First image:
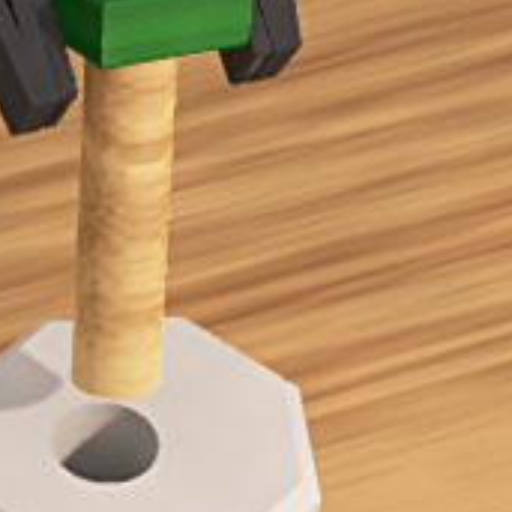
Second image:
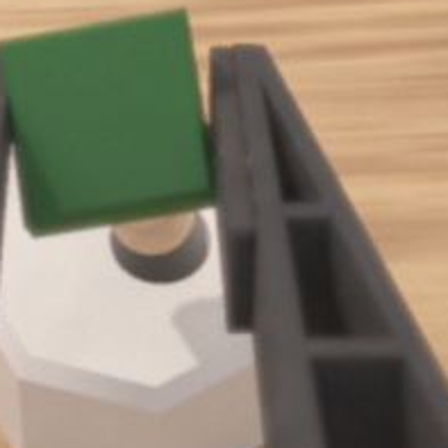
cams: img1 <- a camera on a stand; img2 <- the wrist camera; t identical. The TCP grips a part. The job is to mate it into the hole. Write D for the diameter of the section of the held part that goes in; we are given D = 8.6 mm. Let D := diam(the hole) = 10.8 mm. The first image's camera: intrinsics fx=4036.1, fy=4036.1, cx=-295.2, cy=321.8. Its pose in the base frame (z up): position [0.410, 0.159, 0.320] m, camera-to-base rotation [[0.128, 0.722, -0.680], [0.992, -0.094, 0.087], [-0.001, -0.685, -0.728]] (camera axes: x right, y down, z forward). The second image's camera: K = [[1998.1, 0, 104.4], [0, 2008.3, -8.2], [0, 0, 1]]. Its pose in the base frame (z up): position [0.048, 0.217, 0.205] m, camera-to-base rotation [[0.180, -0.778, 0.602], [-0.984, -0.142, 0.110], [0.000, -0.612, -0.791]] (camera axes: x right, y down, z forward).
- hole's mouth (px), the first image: (104, 442)
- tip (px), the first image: (115, 379)
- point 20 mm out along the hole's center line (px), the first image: (119, 302)
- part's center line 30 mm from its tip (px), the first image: (128, 91)
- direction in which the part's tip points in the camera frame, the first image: [0.00, 0.91, 0.42]
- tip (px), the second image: (152, 212)
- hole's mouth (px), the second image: (160, 239)
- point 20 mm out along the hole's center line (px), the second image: (164, 132)
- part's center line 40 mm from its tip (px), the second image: (108, 121)
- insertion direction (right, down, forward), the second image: [0.00, 0.61, 0.79]
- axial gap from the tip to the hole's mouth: 0.75 cm
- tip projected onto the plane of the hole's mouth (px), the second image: (151, 249)
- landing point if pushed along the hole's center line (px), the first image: (109, 431)

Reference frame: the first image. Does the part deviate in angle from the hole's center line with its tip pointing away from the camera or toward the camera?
toward

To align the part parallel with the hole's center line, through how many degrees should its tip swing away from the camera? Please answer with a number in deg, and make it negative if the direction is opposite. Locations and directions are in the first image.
22

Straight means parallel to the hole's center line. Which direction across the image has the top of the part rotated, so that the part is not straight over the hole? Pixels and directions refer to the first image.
Left

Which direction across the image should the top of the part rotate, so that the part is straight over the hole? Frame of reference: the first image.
Right

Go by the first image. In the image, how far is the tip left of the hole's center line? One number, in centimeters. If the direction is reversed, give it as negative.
-0.03

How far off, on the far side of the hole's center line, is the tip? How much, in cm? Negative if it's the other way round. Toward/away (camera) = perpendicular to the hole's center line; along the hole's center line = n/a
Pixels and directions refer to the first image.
0.16

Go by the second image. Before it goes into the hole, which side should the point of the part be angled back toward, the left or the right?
It should be angled back toward the left.
